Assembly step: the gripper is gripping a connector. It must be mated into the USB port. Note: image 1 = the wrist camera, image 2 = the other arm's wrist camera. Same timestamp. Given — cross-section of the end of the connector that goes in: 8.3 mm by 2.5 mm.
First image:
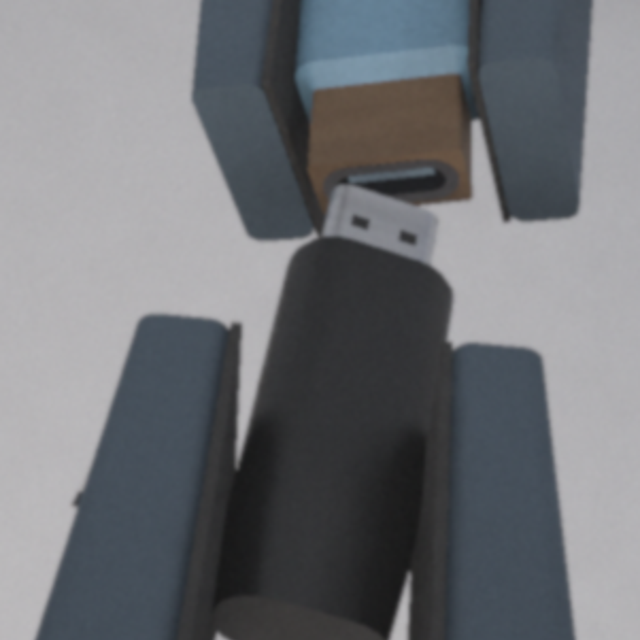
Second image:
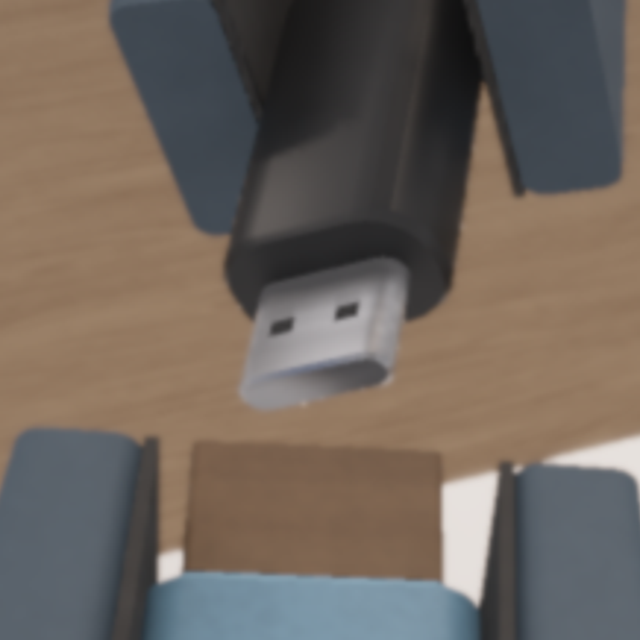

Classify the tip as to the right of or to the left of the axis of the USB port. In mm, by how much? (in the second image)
left, 0.2 mm

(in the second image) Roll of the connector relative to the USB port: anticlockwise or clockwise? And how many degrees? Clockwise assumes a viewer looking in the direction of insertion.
clockwise, 29°

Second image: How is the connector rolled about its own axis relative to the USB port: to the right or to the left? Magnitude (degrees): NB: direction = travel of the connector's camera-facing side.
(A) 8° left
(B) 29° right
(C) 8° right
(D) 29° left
D

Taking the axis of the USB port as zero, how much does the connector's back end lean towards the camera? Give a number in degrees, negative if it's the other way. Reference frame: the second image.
3

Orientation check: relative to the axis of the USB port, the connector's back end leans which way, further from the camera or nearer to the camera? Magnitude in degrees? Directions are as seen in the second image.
nearer, 3°

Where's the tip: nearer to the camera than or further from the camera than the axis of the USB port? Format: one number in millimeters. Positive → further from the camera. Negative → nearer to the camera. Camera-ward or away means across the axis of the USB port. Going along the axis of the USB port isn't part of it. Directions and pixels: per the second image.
-2.7

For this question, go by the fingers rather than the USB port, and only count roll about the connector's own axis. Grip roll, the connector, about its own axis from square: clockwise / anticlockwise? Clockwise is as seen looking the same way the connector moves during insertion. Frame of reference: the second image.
clockwise

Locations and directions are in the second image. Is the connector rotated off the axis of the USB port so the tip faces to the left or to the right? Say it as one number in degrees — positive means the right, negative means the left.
-7
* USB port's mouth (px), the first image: [391, 183]
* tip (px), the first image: [385, 205]
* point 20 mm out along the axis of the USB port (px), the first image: [384, 406]
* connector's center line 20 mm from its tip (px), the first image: [339, 433]
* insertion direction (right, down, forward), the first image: [0.00, -0.74, 0.67]
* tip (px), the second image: [315, 384]
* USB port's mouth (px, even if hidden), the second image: [315, 488]
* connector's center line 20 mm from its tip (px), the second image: [369, 118]
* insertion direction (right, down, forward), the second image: [0.02, 0.65, -0.76]
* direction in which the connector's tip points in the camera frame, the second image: [-0.10, 0.67, -0.73]
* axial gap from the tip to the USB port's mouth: 4.4 mm
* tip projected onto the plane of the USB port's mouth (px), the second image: [313, 450]
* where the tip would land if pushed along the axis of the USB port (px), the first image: [387, 160]
